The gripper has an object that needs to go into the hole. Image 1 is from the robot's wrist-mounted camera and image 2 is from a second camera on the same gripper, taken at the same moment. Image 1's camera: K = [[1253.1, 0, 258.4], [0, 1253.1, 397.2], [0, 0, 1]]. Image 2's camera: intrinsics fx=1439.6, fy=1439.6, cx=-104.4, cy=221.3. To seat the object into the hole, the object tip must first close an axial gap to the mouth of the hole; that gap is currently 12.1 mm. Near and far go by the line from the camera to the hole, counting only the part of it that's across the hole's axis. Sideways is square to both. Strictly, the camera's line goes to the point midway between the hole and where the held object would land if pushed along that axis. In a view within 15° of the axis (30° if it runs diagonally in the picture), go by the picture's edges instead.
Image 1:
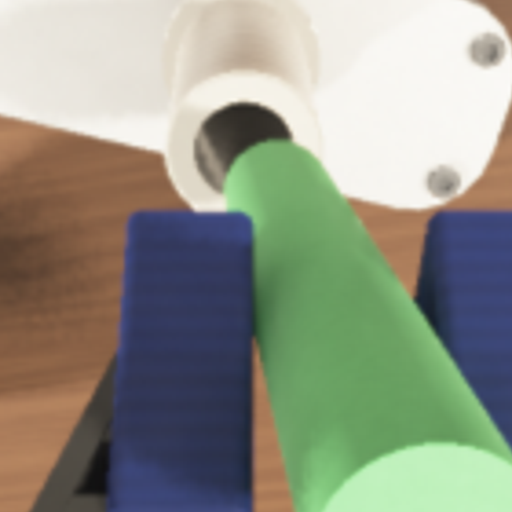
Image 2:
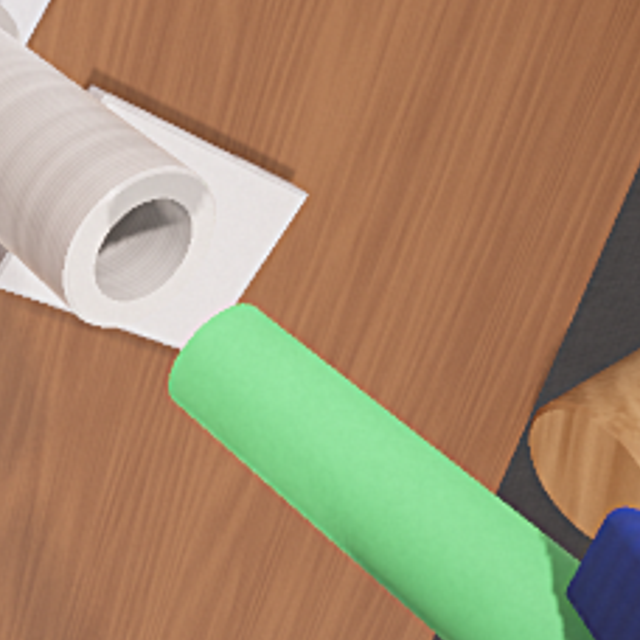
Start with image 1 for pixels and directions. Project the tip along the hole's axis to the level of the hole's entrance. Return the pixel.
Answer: [273, 154]

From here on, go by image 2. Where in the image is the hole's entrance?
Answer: [144, 250]

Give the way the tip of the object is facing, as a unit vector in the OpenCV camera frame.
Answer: [-0.56, -0.52, 0.65]

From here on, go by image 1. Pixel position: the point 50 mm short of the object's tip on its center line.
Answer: [355, 377]

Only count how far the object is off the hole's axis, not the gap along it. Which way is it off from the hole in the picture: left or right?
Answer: Right

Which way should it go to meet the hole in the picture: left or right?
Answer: Left

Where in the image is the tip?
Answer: [277, 194]

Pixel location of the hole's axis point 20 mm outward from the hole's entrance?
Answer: [247, 221]

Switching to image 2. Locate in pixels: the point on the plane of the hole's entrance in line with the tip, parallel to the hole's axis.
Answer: [130, 280]

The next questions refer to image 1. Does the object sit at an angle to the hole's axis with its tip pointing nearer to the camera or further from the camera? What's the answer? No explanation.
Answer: further

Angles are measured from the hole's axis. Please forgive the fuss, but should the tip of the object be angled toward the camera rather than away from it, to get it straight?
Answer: Yes

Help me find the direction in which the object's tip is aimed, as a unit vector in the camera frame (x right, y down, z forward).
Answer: [-0.07, -0.36, 0.93]

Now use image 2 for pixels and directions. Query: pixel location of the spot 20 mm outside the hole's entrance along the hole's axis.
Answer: [295, 378]

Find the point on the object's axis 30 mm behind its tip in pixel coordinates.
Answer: [517, 606]

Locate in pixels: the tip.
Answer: [215, 354]

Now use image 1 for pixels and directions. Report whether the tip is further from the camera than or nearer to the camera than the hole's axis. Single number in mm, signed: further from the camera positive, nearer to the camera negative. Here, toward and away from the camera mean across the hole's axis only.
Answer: 0.6

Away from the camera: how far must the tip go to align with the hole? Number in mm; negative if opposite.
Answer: -0.6

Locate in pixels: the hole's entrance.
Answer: [244, 151]

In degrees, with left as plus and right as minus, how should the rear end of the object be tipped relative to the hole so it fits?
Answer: +4°

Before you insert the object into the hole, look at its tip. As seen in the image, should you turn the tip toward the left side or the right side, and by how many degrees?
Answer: The right side, 4 degrees

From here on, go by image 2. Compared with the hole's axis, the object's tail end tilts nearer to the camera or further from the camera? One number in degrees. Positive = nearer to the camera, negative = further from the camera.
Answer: -8

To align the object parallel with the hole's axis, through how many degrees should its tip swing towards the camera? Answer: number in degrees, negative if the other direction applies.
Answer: -8
